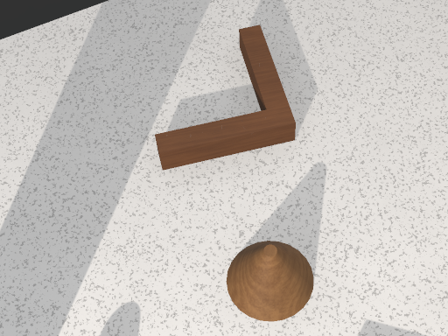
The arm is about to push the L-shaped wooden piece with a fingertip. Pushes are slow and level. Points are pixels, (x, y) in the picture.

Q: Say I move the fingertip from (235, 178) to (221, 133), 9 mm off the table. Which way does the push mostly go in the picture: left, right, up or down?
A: up

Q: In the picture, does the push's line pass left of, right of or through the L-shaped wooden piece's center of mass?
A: Left of it

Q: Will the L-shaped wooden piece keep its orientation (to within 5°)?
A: No.
